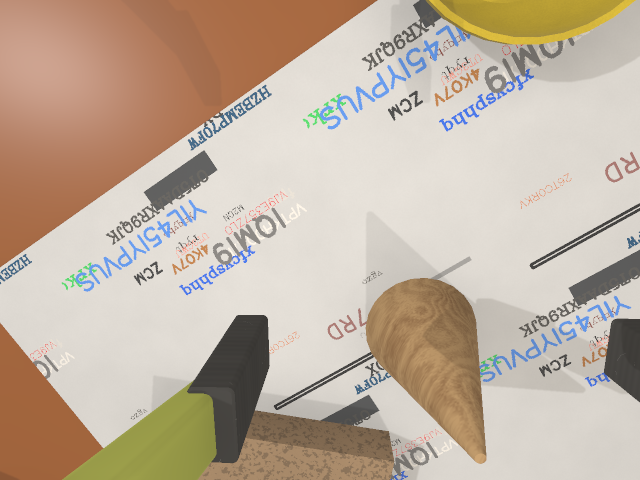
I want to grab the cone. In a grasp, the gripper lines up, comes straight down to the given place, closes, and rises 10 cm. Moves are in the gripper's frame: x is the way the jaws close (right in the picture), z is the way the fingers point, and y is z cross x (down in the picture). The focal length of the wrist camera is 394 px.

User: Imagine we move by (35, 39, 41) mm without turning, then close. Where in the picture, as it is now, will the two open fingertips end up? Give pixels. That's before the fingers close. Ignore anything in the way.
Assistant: (374, 385) and (614, 390)

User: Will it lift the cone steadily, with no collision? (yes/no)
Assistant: no

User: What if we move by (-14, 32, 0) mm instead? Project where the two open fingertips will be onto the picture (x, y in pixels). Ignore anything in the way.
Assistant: (229, 436) and (544, 445)

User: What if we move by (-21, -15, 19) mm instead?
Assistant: (215, 274) and (507, 276)

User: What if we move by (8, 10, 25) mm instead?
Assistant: (303, 336) and (577, 339)

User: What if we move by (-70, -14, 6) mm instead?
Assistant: (47, 288) and (355, 290)
